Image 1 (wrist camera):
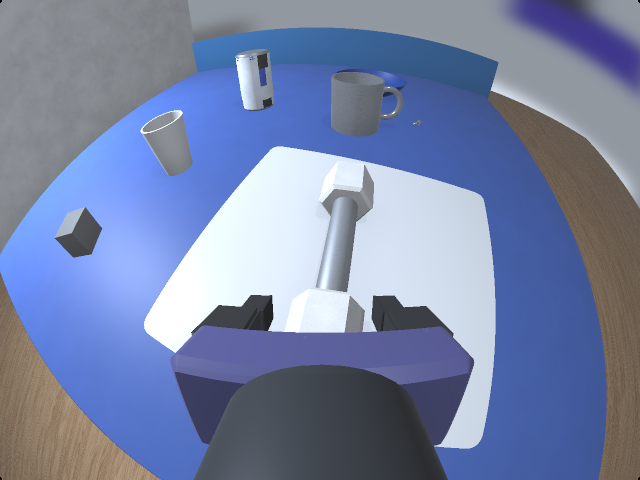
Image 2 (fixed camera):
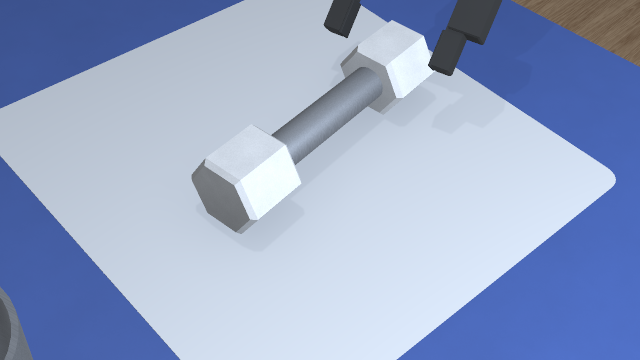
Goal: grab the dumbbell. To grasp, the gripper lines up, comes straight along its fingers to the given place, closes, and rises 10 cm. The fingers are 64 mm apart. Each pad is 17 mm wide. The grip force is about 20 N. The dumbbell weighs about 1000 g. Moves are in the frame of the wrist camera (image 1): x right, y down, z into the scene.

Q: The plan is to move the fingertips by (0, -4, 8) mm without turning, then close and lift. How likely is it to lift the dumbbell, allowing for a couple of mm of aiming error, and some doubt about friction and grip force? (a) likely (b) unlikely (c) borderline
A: b
